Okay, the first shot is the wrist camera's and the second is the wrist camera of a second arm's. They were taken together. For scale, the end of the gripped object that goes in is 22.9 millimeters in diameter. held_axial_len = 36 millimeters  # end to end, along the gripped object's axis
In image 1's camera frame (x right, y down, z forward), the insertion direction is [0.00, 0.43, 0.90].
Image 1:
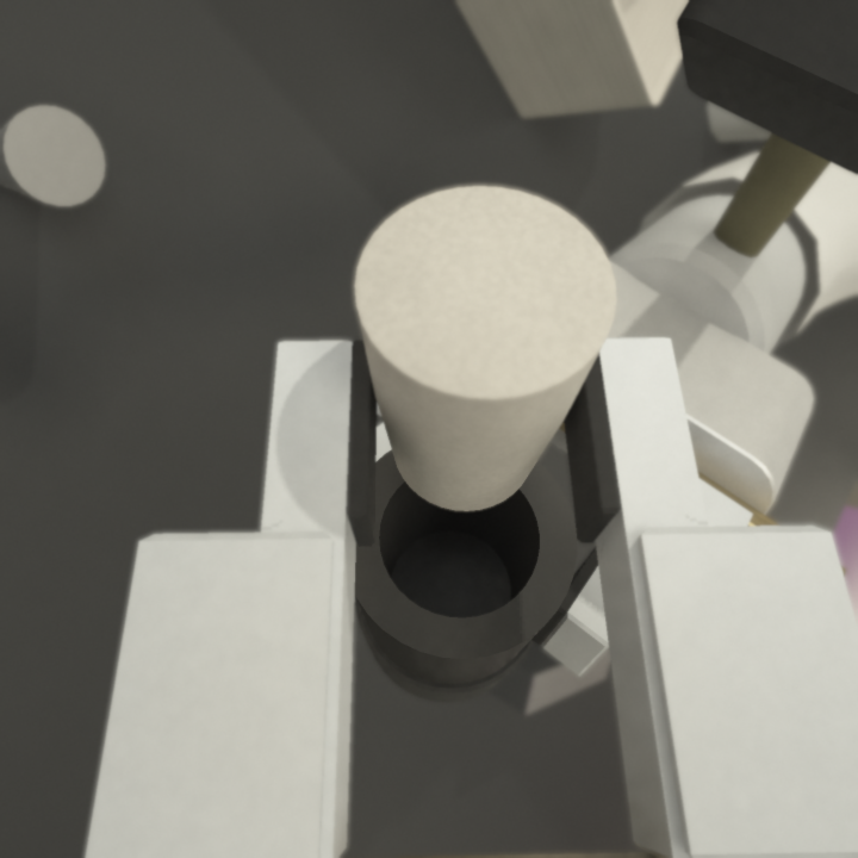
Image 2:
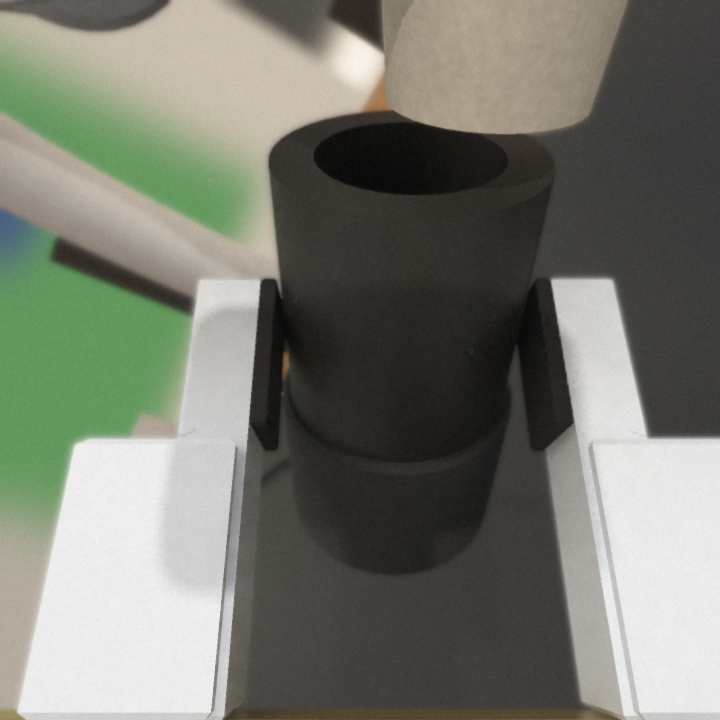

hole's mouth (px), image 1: (459, 535)
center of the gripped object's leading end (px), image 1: (463, 443)
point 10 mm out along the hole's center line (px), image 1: (463, 514)
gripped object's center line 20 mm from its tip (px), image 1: (473, 371)
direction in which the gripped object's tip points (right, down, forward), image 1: [0.00, 0.43, 0.90]
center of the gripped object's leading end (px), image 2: (486, 99)
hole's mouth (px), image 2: (409, 154)
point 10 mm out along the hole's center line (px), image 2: (415, 63)
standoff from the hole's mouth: 8.7 mm
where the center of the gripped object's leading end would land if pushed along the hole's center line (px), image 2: (474, 183)
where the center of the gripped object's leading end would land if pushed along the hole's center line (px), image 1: (460, 466)
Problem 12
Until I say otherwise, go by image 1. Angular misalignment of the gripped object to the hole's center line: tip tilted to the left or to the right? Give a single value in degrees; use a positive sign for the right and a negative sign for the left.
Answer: 0
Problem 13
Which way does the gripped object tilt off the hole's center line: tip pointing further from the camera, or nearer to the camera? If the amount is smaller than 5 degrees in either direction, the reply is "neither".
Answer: neither
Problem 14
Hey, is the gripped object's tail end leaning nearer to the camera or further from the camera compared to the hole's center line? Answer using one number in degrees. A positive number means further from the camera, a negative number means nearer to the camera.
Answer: 0
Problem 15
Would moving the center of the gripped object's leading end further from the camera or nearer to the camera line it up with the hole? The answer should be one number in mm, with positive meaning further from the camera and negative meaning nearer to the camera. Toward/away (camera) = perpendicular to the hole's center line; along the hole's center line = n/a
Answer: -10.8
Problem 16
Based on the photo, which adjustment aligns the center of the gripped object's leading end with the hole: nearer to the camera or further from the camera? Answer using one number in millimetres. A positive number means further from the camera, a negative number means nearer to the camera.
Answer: -10.8
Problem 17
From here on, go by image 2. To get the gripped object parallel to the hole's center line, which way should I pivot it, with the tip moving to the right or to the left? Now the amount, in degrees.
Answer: 0 degrees
